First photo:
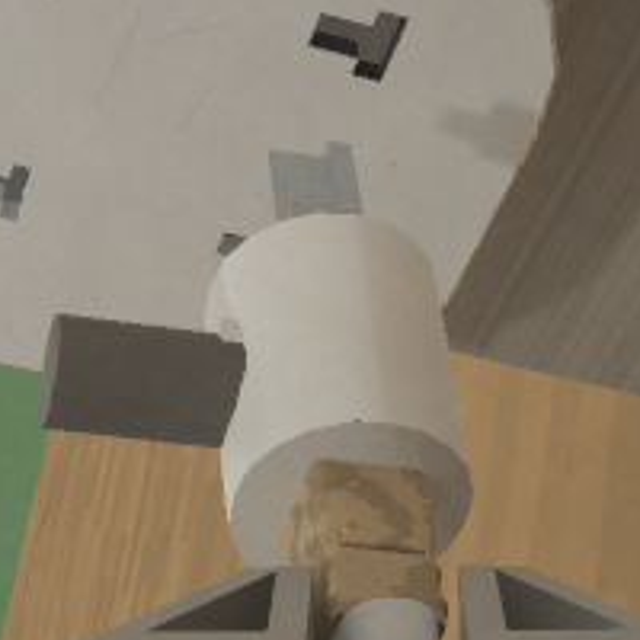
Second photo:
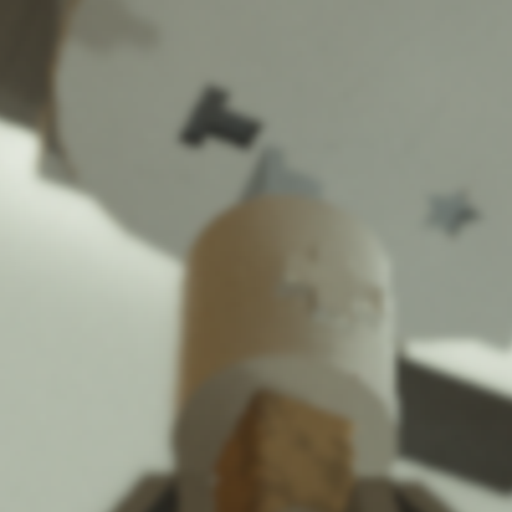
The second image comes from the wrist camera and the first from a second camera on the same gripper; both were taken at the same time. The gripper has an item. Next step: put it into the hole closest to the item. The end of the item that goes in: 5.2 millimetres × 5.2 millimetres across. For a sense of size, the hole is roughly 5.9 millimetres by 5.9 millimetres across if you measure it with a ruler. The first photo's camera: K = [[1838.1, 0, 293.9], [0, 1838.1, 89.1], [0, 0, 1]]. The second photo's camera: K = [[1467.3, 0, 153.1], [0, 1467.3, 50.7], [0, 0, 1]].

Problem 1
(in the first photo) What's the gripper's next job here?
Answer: Tilt the item's back end 6 degrees to the left, pivoting on its tip. Twist it 3 degrees clockwise, as seen from its back end. Shift the item 3.7 mm to the right and 1.9 mm toward the viewer. Then slide it straight in.
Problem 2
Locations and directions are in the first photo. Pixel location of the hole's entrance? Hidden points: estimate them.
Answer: [354, 40]
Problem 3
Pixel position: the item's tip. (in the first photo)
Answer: [301, 167]
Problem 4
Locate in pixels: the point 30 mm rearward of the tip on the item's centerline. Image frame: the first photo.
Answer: [354, 530]
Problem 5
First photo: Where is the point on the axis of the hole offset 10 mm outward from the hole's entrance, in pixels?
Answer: [357, 131]
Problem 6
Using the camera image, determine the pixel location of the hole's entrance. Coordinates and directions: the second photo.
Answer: [224, 125]
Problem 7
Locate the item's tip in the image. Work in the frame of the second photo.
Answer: [284, 180]
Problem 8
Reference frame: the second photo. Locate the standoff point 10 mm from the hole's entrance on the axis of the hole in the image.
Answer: [231, 189]
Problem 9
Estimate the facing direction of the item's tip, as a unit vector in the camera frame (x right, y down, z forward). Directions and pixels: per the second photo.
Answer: [0.08, -0.46, 0.89]
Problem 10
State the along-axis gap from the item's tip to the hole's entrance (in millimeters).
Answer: 11.3 mm
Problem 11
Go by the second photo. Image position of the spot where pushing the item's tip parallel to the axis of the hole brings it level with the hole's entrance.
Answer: [271, 108]
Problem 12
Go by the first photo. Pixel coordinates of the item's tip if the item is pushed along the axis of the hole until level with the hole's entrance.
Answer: [302, 62]
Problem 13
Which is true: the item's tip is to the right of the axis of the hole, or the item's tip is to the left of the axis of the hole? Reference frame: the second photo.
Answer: Right
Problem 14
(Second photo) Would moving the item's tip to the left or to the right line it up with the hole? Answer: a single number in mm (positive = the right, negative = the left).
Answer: -4.0
